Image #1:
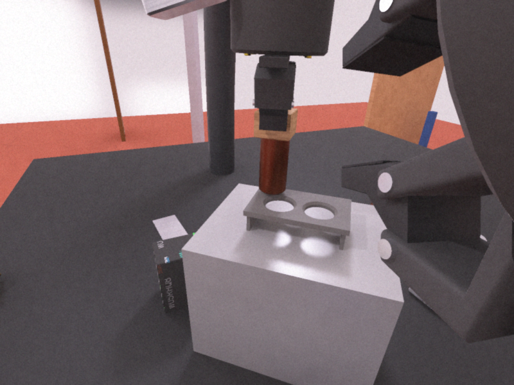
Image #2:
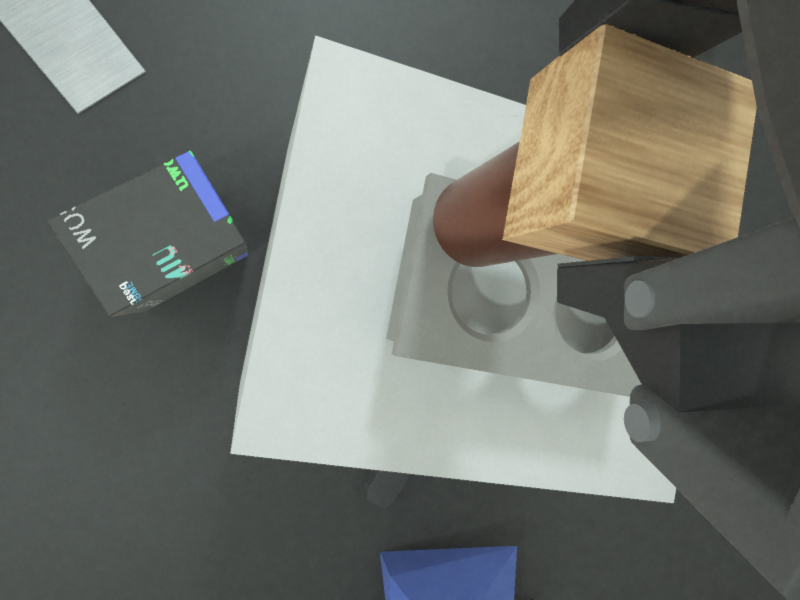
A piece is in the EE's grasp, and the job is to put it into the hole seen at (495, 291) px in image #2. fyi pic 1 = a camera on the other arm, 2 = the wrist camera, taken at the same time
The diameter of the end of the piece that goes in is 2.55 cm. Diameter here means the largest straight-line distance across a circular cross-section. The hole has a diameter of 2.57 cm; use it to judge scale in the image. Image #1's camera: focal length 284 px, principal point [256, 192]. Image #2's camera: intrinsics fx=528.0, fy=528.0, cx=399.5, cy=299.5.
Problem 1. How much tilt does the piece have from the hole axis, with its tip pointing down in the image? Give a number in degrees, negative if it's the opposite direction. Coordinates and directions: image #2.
1

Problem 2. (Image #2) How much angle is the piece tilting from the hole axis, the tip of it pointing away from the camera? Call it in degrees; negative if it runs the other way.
0

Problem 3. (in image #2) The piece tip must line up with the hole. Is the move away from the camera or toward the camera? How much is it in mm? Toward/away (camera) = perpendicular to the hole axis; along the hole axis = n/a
away, 5.0 mm

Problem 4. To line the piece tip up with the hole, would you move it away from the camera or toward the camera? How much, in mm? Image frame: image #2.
away, 5.0 mm

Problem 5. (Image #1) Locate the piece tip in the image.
[272, 189]

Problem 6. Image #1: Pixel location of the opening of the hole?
[279, 203]

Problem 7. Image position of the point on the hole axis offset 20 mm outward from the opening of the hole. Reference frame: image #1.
[281, 182]

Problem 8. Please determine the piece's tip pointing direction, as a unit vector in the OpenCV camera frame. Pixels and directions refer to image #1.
[-0.03, 0.90, 0.44]

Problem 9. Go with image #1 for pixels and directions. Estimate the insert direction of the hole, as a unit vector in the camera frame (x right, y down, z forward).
[-0.03, 0.89, 0.46]

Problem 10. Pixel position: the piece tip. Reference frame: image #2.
[472, 222]

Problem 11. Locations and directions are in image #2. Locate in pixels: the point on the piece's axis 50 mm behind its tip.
[578, 183]

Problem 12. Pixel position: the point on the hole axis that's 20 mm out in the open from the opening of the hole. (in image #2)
[529, 291]

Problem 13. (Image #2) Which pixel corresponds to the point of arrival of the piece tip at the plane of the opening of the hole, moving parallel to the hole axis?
[469, 224]

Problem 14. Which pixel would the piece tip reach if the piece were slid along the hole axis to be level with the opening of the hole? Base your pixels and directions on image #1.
[271, 192]

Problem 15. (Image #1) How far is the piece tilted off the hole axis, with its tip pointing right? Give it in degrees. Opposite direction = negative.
0

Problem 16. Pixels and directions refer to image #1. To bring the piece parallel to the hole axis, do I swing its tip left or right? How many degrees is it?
0°
